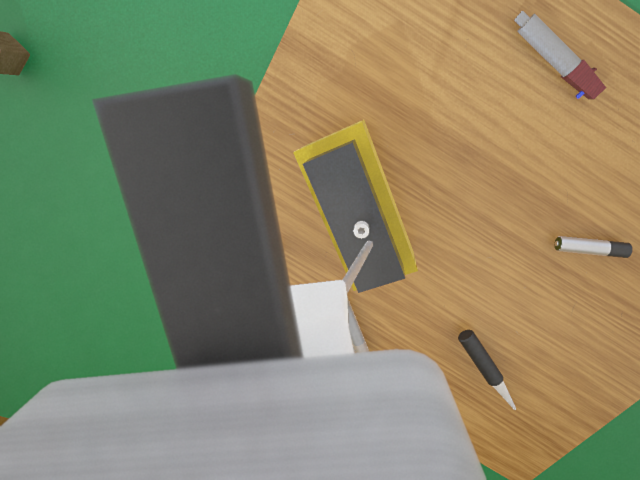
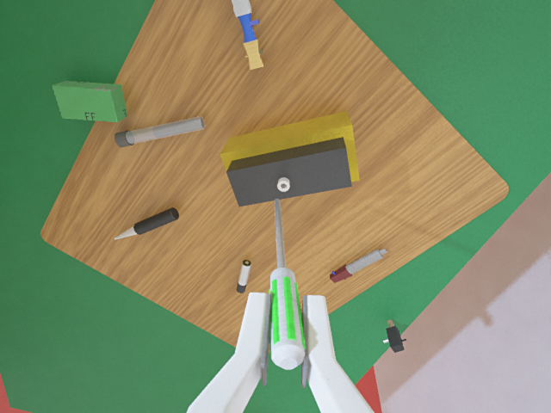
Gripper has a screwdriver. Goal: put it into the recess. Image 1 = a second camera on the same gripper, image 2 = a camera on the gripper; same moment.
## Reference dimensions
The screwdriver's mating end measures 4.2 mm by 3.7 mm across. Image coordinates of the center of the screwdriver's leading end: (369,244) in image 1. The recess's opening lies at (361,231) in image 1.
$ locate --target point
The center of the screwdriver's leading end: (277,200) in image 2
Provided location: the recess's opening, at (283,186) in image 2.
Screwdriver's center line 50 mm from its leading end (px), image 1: (351,274)
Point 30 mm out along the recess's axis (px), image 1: (358,250)
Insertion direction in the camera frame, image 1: [0.15, -0.35, 0.92]
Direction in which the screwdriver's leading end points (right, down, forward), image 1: [0.28, -0.26, 0.92]
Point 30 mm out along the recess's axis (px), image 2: (280,208)
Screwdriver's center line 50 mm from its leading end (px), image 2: (279,238)
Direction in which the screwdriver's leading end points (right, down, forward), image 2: [-0.02, -0.44, 0.90]
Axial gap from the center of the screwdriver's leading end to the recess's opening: 13.2 mm
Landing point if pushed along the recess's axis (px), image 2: (278,191)
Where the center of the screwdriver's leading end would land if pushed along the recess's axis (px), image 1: (370,236)
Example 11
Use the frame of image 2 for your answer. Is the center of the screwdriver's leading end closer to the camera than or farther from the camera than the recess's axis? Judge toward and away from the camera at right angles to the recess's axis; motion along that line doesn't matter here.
Farther
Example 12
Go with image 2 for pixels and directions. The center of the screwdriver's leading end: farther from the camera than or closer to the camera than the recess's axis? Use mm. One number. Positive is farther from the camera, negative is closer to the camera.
5.0
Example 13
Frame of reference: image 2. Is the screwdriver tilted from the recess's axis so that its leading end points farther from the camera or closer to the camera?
Farther
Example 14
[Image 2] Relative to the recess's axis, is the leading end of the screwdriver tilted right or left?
Left
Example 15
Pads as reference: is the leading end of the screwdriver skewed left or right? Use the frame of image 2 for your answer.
Left
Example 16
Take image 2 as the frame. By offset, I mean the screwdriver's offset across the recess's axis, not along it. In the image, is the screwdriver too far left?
Yes
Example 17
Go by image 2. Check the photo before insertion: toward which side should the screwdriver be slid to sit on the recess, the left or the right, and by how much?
The right, 3.0 mm
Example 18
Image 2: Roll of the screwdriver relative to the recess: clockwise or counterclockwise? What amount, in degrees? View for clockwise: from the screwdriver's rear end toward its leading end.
Hard to tell from this view: probably between 21° clockwise and 13° counterclockwise. A closer look or another angle would help.
